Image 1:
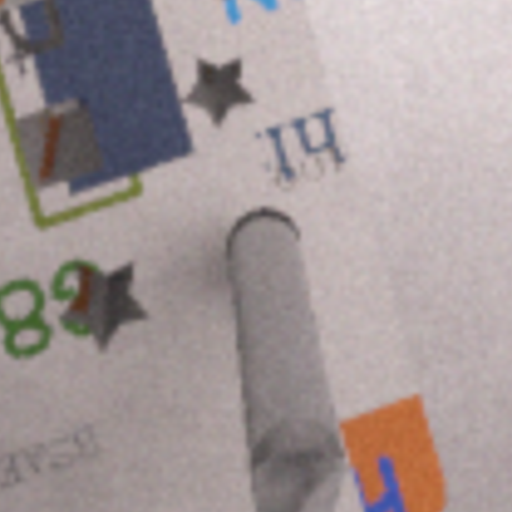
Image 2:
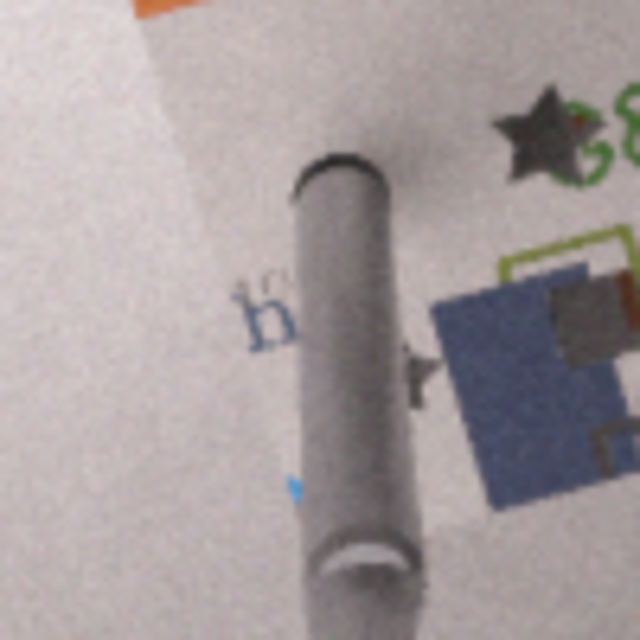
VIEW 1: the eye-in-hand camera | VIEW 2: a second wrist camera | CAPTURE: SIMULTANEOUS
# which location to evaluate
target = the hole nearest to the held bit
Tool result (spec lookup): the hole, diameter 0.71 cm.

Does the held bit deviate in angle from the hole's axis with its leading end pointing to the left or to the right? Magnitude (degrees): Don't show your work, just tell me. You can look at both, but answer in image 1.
0°
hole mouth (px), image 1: (263, 246)
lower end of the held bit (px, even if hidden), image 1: (264, 252)
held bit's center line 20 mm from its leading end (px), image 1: (282, 369)
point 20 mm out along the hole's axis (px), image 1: (280, 360)
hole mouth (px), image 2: (340, 197)
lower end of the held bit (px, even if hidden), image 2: (341, 205)
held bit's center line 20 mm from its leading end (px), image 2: (354, 408)
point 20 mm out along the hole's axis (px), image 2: (354, 397)
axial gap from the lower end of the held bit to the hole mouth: 1.1 mm
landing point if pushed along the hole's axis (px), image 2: (341, 196)
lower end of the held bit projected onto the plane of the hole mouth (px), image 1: (263, 246)
